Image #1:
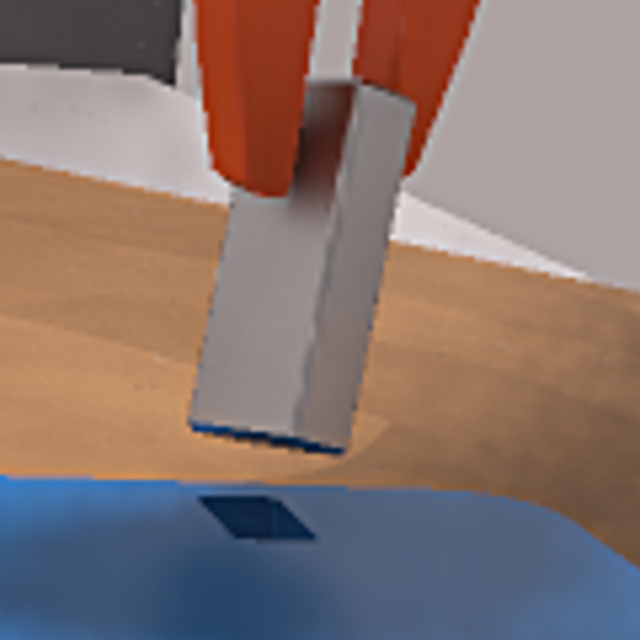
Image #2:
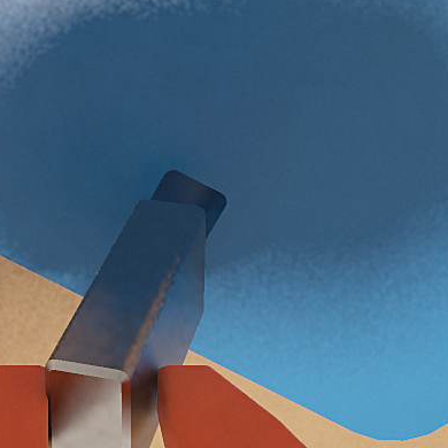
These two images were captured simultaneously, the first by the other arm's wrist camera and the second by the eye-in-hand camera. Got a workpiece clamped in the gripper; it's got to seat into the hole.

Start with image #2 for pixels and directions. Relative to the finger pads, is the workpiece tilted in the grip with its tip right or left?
Right
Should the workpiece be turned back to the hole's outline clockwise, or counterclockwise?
clockwise
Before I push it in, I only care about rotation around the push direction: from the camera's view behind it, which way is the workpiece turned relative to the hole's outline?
Counterclockwise
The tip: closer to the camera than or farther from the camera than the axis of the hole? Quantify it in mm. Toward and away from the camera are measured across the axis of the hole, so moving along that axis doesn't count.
0 mm
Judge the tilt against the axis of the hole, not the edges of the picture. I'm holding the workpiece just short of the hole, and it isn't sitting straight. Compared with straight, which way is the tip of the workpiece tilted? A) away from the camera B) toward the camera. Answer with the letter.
B
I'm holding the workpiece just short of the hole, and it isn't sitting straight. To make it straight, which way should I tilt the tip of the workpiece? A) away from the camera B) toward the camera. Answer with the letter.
A
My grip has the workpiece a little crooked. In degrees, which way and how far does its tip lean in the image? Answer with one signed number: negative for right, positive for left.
-16°
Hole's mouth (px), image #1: [256, 517]
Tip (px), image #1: [265, 443]
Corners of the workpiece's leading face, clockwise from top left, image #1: [189, 429], [291, 444], [341, 457], [240, 442]
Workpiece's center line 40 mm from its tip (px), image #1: [333, 101]
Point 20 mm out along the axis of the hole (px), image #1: [275, 346]
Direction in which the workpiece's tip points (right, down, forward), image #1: [-0.19, 0.98, -0.07]
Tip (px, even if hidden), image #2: [171, 256]
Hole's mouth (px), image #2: [169, 234]
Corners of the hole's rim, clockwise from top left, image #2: [169, 166], [230, 197], [170, 299], [110, 269]
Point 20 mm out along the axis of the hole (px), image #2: [174, 288]
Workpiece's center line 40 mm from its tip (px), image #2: [90, 427]
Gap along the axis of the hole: 9 mm
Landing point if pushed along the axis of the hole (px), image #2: [169, 233]
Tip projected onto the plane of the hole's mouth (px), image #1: [257, 517]
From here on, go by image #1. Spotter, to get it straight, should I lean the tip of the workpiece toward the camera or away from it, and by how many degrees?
Away from the camera, 16°
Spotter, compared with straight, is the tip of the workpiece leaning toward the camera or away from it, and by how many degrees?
Toward the camera, 16°
